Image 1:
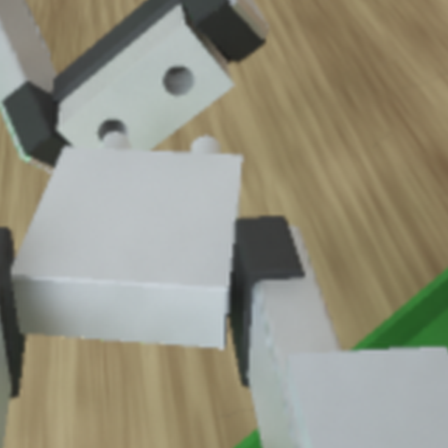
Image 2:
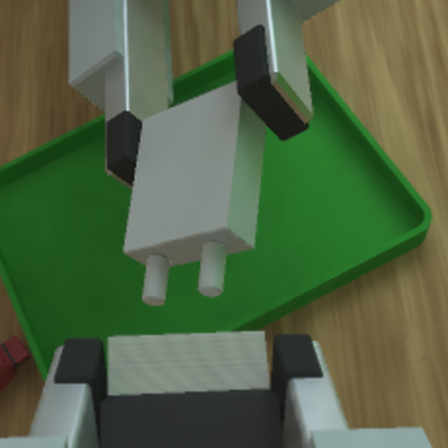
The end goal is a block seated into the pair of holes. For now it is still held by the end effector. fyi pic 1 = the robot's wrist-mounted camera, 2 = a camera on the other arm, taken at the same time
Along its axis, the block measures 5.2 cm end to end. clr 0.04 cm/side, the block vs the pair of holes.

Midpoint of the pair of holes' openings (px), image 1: x=145, y=107
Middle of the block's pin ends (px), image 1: x=161, y=146
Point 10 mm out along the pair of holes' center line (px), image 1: x=147, y=127
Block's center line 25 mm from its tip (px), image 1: x=144, y=214
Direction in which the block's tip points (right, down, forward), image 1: [0.12, -0.63, 0.77]
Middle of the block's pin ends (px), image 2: x=180, y=298
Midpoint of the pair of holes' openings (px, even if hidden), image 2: x=186, y=347
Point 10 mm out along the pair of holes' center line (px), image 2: x=184, y=307
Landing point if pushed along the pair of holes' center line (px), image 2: x=183, y=352
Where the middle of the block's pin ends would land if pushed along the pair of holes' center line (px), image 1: x=157, y=116

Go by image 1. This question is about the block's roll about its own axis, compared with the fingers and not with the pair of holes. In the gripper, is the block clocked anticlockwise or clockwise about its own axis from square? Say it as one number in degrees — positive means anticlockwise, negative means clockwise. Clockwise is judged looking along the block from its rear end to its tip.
0

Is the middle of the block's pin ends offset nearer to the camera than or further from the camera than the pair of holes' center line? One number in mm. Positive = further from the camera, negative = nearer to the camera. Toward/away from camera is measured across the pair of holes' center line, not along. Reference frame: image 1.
2.3

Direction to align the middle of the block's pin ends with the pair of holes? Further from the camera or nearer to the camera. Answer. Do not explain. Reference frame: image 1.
Nearer

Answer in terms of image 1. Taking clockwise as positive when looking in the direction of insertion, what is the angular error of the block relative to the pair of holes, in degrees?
38°

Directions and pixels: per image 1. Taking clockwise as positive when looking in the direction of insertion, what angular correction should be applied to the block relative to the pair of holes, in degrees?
-38°

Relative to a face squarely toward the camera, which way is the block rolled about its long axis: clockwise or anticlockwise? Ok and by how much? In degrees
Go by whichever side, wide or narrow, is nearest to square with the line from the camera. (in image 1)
Anticlockwise, 14 degrees

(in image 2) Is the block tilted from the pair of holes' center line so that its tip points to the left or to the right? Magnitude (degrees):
Left, 9 degrees
